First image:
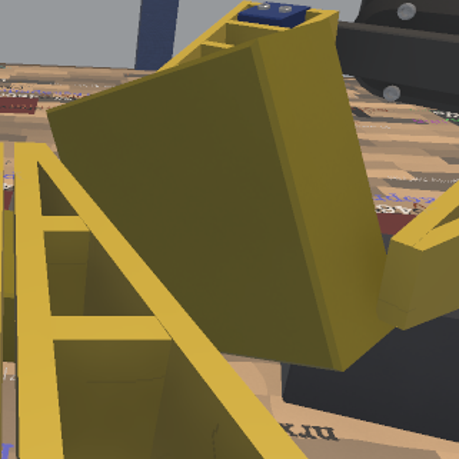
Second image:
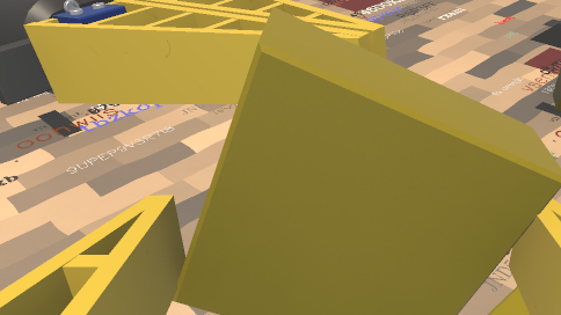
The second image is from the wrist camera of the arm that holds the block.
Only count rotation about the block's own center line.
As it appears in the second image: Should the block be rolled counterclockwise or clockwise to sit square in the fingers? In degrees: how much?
counterclockwise, 24.4 degrees

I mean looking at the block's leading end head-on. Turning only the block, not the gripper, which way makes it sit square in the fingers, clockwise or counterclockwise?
clockwise

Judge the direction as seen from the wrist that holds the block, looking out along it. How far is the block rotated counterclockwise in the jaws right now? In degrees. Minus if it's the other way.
-24.4
